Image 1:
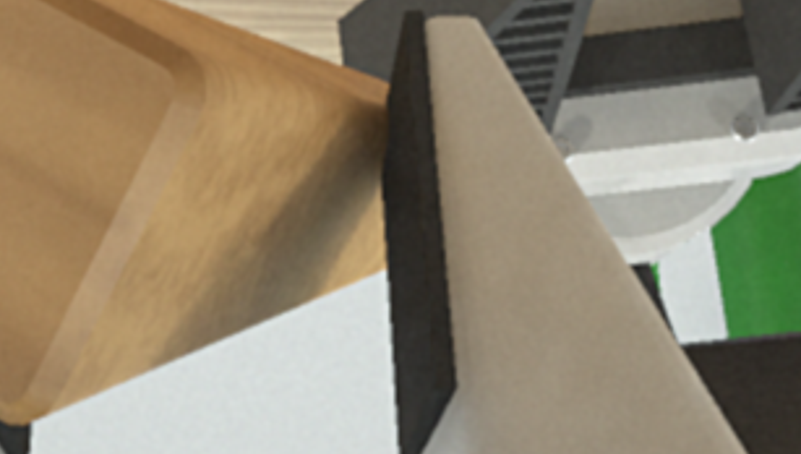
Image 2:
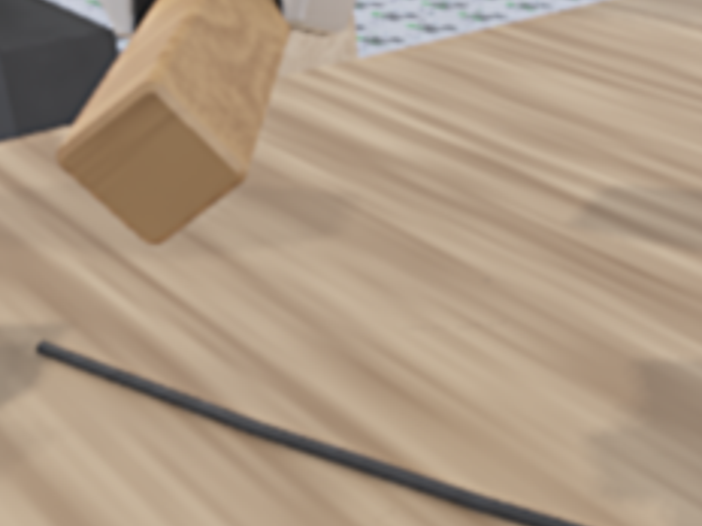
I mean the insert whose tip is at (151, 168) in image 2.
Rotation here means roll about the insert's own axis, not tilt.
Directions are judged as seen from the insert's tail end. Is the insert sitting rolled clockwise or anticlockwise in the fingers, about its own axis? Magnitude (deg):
28° clockwise
